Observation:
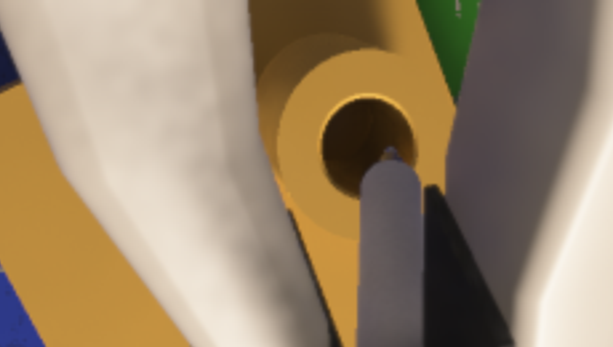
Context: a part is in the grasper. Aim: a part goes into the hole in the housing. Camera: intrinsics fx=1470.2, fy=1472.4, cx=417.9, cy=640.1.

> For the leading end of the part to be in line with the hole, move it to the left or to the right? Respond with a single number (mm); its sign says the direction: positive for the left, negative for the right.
-0.9

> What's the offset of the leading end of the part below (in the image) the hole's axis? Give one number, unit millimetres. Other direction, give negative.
-2.9

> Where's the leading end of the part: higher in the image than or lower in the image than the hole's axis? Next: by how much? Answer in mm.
2.9 mm higher

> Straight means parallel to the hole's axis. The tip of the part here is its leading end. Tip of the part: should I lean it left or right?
Left.

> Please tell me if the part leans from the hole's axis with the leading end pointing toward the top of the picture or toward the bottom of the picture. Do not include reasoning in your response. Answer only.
Up

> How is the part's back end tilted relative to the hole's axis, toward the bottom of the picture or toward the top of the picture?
Down

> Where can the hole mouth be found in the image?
[368, 147]

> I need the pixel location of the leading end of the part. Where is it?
[390, 148]

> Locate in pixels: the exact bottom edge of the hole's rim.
[369, 196]

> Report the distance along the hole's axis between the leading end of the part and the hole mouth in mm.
Unclear from nearly end-on: about 12 to 36 mm. A side view would help.

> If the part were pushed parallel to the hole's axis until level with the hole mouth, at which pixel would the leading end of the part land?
[362, 127]
